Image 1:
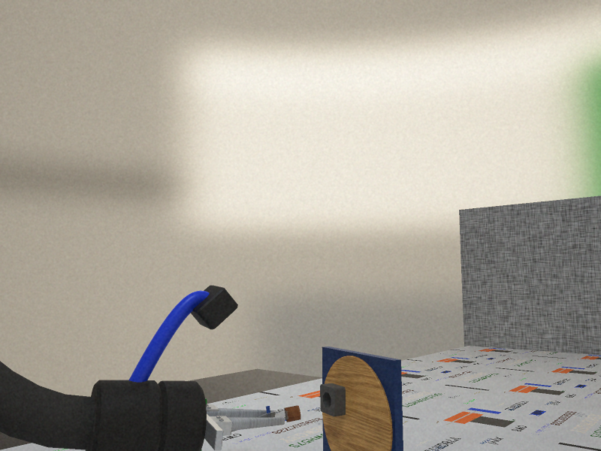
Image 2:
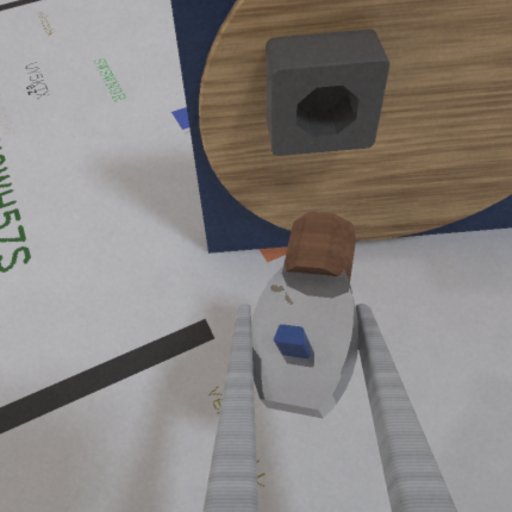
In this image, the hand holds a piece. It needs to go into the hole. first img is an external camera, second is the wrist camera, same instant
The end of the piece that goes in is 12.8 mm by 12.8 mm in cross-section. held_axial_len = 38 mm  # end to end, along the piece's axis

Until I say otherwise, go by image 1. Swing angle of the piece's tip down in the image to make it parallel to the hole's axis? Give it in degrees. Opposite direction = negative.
3
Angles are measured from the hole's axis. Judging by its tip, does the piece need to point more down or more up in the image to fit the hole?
down
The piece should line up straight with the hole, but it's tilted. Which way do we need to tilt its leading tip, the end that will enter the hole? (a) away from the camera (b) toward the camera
a
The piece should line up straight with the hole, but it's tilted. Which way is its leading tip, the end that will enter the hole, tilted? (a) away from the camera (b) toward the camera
b
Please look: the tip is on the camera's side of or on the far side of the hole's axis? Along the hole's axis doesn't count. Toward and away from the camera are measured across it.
Far side
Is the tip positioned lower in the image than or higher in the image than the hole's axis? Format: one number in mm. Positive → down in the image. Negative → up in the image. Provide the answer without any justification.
7.7
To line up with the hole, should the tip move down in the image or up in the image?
Up
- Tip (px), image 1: [299, 412]
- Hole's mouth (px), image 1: [327, 400]
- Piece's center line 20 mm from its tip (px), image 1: [278, 416]
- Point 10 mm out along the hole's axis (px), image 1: [318, 401]
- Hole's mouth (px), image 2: [327, 112]
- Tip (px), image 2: [325, 228]
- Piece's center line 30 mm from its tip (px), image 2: [299, 364]
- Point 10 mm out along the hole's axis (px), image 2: [335, 140]
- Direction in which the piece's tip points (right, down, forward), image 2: [0.25, -0.82, 0.51]
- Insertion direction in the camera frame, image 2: [-0.06, -0.75, 0.66]
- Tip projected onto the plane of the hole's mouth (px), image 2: [305, 143]
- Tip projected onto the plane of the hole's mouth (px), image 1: [324, 408]
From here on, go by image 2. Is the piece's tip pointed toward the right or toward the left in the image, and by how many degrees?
Toward the right, 20°
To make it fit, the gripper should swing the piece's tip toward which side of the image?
Left
